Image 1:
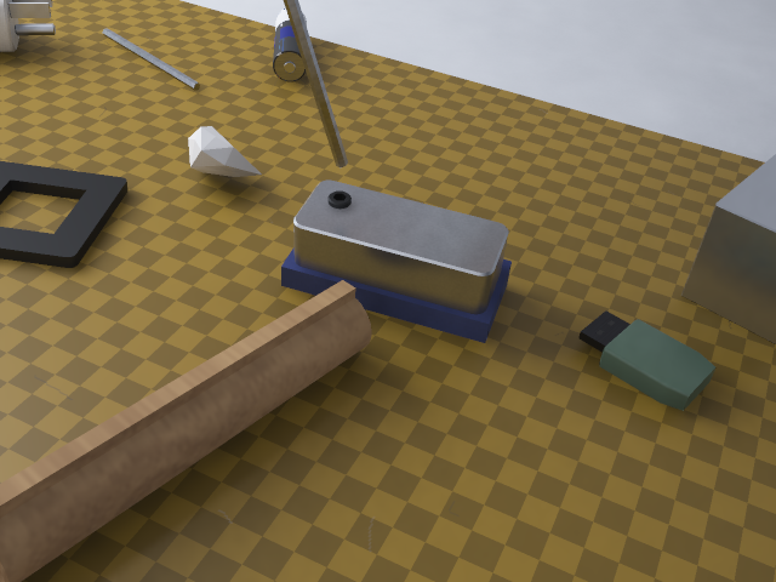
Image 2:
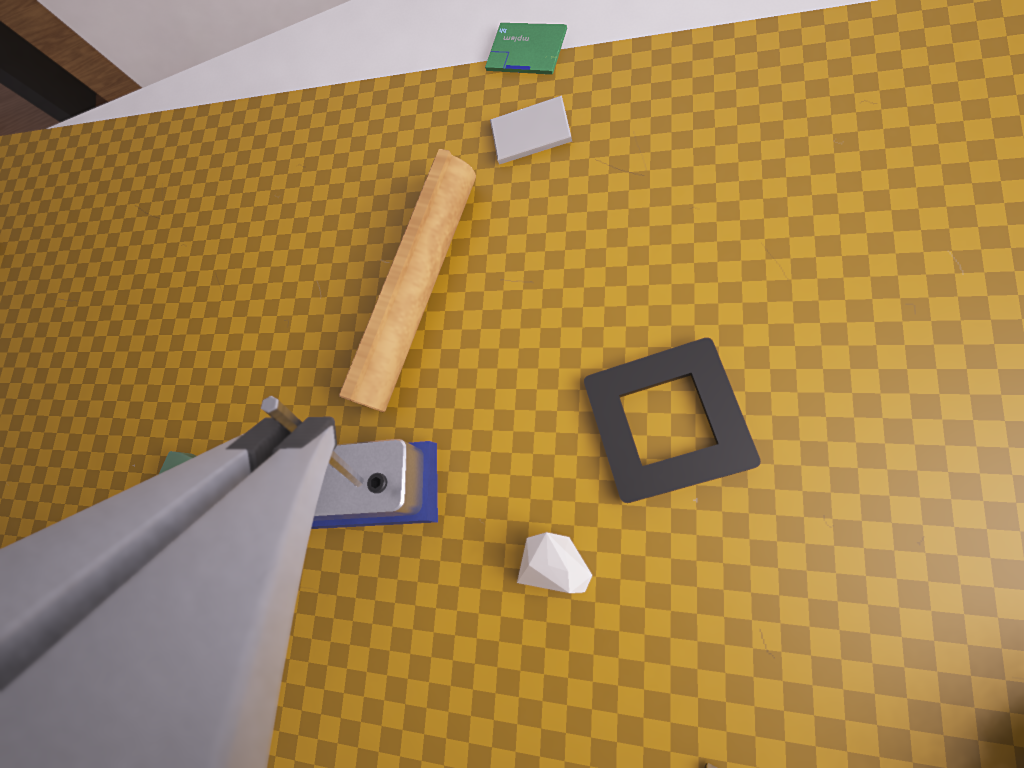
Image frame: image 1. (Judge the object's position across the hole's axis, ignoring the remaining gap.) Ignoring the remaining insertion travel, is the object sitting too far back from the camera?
Yes.

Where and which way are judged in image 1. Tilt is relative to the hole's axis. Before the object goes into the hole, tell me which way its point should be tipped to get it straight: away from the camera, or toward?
Away

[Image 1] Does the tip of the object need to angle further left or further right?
Further left
